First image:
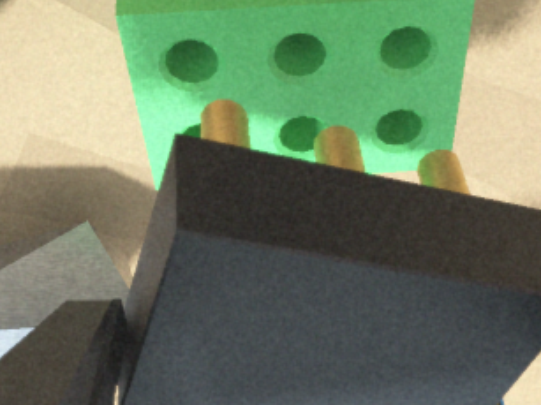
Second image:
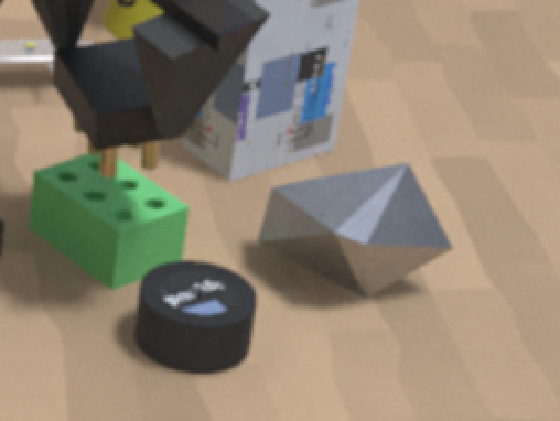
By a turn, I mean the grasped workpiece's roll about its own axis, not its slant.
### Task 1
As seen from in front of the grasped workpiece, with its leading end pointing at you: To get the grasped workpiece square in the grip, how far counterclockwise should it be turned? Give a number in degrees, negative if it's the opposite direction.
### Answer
-20.6
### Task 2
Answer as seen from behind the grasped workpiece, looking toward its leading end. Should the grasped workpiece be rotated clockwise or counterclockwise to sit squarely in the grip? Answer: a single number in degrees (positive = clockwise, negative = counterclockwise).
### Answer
-20.6
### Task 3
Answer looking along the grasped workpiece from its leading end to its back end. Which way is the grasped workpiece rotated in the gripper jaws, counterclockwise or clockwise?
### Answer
counterclockwise
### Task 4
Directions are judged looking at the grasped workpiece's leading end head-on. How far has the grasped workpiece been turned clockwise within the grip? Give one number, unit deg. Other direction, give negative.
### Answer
-20.6
